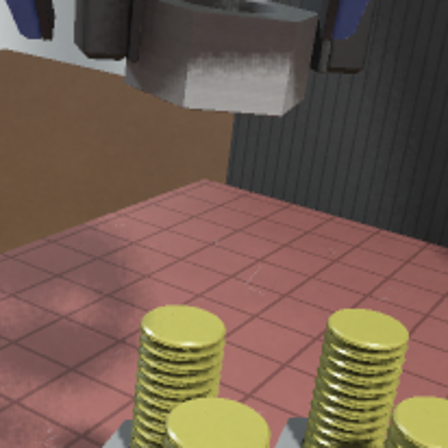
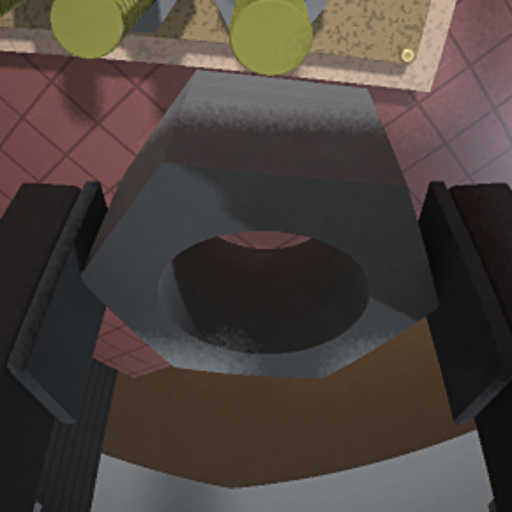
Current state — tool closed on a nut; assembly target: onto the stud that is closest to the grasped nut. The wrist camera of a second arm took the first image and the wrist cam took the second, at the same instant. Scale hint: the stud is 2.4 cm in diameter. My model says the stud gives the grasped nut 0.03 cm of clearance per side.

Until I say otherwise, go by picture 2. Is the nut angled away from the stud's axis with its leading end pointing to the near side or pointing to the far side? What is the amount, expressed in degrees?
far side, 2°
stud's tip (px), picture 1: (184, 323)
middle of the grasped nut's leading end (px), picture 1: (215, 92)
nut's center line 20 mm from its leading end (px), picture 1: (228, 5)
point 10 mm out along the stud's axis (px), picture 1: (187, 289)
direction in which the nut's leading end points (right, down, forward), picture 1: [-0.12, 0.89, 0.43]
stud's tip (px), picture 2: (271, 39)
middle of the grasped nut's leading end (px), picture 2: (265, 193)
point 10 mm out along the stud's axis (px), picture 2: (271, 53)
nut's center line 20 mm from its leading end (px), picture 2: (263, 301)
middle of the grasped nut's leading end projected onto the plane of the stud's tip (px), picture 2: (265, 39)
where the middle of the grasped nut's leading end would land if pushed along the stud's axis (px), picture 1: (189, 322)
